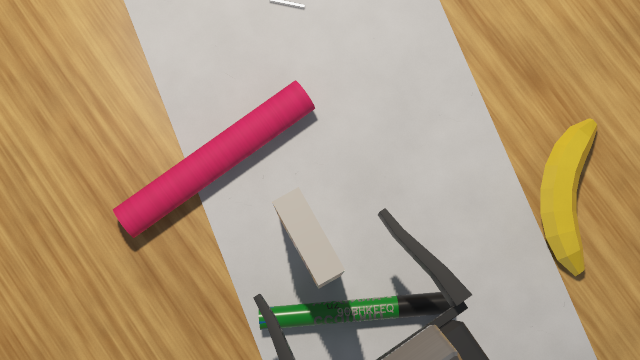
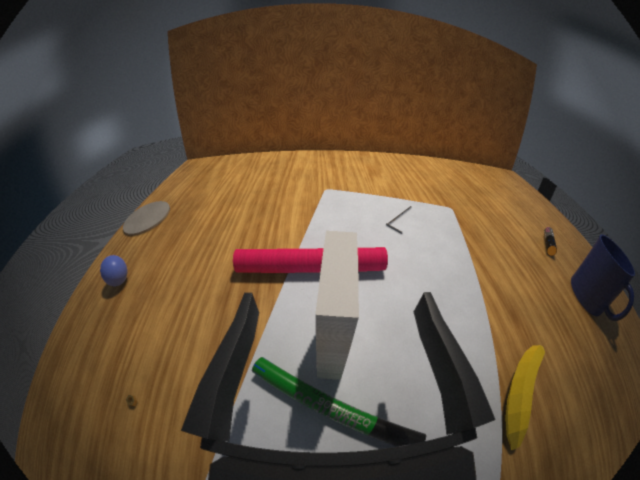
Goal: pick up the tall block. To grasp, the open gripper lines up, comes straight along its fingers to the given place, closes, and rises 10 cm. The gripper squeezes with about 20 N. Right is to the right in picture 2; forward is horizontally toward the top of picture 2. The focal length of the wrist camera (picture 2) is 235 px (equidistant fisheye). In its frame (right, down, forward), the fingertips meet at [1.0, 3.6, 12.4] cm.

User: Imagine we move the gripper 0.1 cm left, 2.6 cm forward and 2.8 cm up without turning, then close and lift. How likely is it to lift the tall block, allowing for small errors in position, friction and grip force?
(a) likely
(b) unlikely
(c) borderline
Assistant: c

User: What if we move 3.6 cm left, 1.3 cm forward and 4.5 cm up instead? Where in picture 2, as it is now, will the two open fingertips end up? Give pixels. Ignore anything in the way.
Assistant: [180, 225] and [365, 225]

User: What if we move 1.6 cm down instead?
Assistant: [261, 317] and [410, 317]

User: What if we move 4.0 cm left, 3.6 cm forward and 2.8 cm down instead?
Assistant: [223, 282] and [342, 286]

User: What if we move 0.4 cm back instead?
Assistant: [254, 309] and [420, 308]
